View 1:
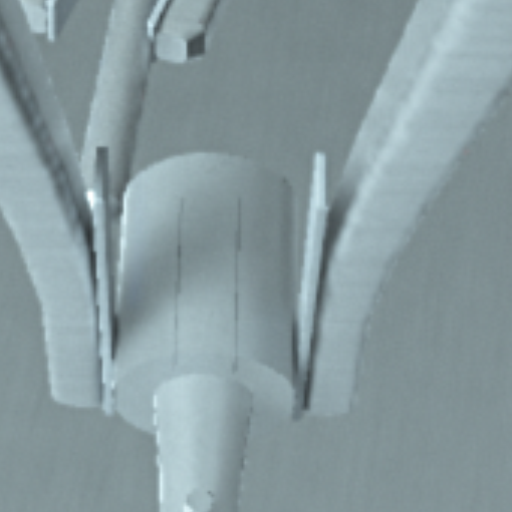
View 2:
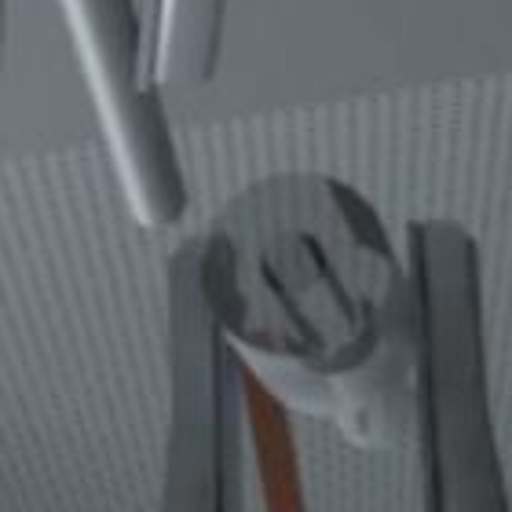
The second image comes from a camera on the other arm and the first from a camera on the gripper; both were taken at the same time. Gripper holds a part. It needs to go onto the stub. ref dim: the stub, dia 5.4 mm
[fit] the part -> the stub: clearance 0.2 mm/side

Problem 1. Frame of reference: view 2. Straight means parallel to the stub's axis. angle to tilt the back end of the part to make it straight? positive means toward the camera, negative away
+7.2°
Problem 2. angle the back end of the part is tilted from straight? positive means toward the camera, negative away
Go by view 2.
-7.2°
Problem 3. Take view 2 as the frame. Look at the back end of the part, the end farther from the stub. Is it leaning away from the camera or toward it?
Away
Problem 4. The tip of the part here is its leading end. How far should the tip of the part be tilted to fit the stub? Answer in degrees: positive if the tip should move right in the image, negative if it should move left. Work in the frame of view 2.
+6.2°
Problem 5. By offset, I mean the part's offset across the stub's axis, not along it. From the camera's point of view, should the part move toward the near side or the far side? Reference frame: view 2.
Toward the far side.
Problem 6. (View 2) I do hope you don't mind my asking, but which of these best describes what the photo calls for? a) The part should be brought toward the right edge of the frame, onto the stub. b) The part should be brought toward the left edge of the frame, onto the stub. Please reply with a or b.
b
